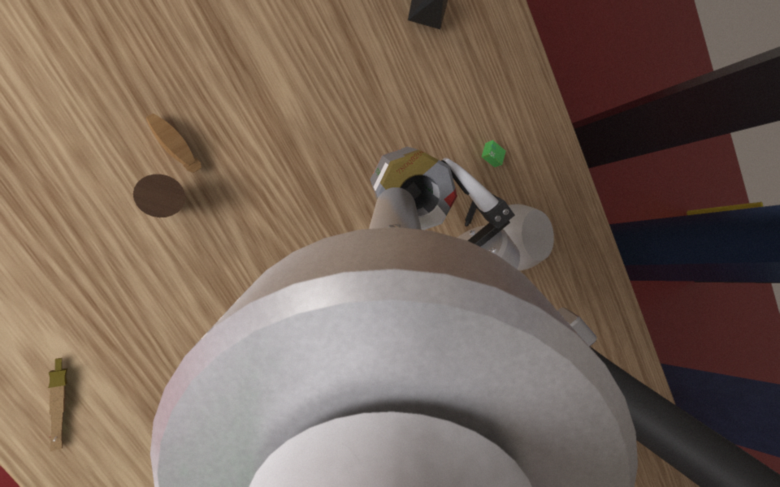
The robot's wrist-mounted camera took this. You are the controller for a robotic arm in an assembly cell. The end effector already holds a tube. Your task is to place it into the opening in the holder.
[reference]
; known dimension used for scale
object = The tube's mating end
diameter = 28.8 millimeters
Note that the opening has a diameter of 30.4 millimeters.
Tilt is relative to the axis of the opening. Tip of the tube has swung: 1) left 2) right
2
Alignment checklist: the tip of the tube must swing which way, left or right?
left
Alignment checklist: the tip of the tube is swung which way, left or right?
right
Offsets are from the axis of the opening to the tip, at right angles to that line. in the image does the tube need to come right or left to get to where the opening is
right
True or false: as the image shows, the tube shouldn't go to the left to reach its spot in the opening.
True
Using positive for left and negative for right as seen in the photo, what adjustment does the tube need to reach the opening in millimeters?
-18 mm
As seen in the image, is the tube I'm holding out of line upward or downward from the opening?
downward
